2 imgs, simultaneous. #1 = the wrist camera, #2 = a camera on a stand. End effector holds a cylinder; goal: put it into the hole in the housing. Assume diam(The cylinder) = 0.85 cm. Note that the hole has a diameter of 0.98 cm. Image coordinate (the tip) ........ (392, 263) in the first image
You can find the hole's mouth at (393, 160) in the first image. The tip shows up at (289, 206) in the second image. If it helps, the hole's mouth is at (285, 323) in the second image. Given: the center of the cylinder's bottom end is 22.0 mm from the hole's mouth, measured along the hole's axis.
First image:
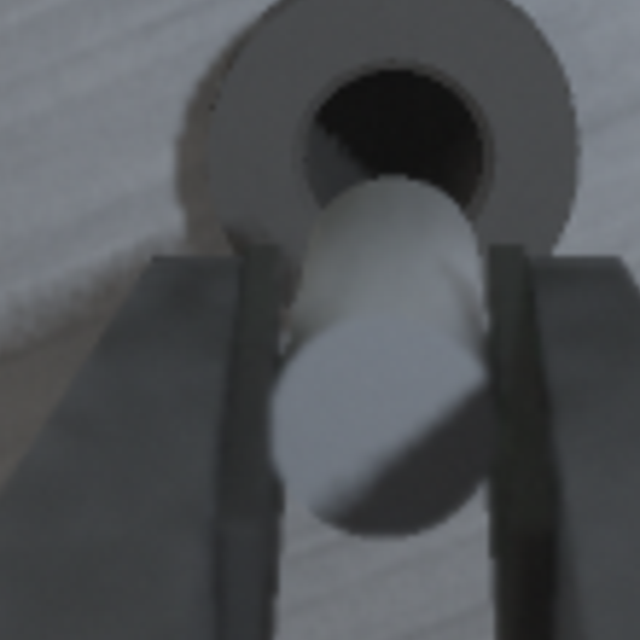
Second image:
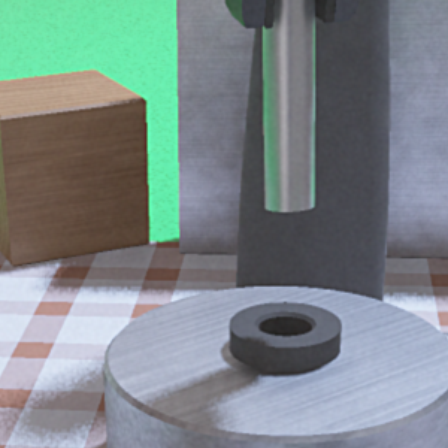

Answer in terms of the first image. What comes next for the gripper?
Tilt the cylinder's back end 7 deg down in the image, pivoting on its tip. Then push it straight in.
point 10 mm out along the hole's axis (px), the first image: (393, 204)
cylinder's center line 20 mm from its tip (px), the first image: (389, 323)
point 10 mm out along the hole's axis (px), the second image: (287, 272)
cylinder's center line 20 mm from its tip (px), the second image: (288, 86)
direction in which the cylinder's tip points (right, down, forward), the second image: [0.07, 0.92, 0.40]
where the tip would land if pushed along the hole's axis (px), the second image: (285, 323)
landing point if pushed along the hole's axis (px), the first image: (393, 160)
